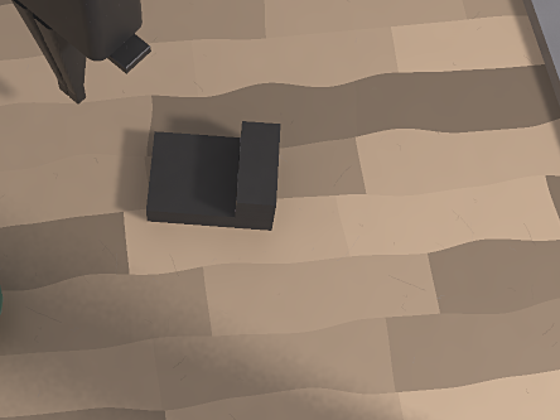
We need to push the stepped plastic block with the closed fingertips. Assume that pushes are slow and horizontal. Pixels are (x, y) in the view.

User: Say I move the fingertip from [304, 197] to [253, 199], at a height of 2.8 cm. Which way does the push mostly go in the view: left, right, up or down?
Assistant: left

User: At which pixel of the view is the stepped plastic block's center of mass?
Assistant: [225, 177]

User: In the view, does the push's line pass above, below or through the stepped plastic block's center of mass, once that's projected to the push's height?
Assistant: Below it

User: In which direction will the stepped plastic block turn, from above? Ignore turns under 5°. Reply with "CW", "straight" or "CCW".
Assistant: CW
